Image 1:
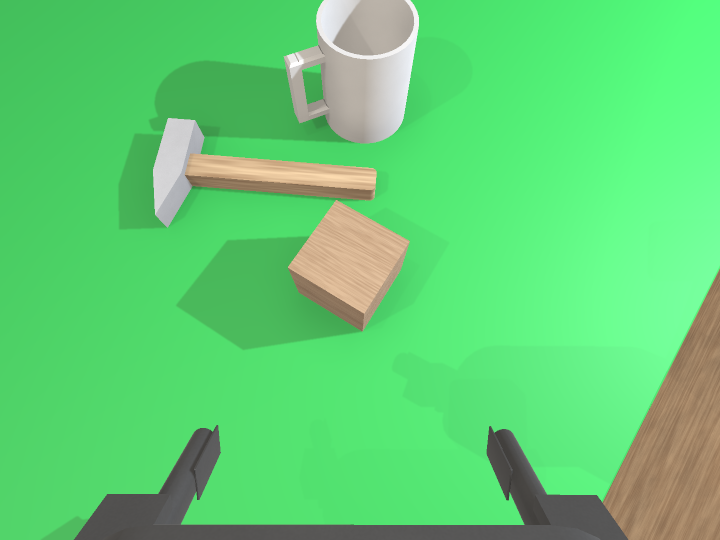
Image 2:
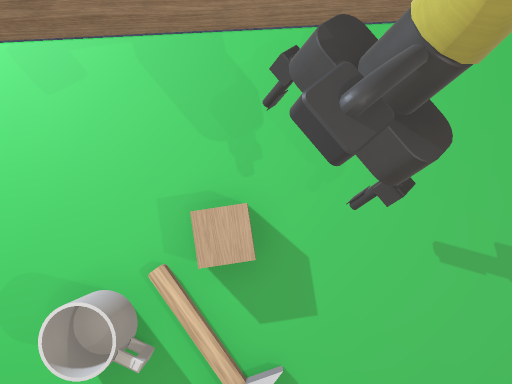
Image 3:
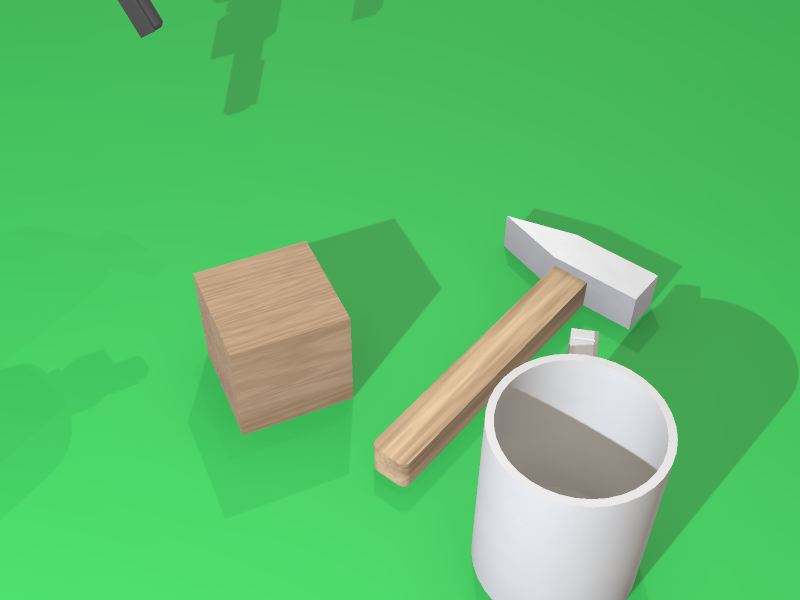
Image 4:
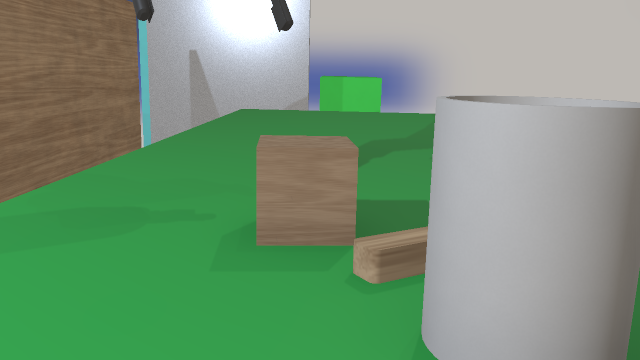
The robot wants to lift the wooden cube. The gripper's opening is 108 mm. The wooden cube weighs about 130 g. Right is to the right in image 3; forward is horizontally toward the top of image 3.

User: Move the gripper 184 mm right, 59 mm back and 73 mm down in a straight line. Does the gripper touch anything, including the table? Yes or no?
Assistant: No
